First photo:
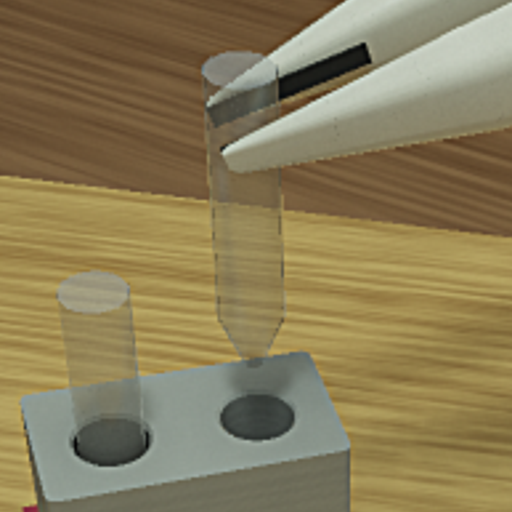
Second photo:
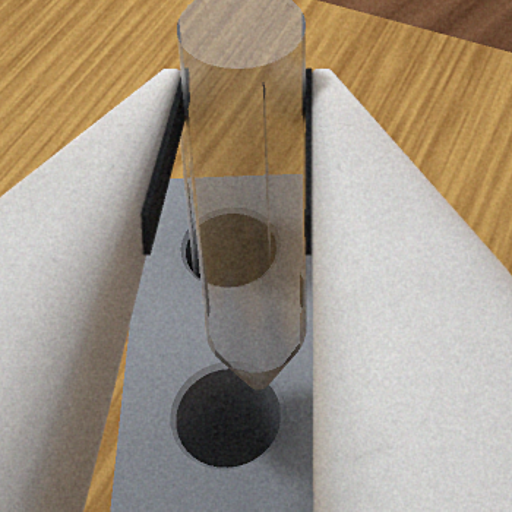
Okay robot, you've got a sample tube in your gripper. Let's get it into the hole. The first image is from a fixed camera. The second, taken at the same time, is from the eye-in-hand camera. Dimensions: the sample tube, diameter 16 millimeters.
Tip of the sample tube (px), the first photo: (253, 363)
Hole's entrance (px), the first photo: (257, 414)
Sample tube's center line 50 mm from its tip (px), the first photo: (245, 181)
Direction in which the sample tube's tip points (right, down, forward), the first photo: [-0.06, 0.69, 0.72]
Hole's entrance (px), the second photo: (228, 413)
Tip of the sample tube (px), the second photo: (258, 378)
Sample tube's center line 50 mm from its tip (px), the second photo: (248, 171)
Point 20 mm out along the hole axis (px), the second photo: (222, 344)
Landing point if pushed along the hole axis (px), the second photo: (260, 416)
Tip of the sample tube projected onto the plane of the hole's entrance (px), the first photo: (255, 400)
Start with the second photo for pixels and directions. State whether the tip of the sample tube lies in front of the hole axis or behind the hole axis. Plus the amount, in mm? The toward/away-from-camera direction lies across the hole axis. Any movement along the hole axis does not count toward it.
In front, 1 mm
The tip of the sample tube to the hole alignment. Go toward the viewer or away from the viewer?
Away
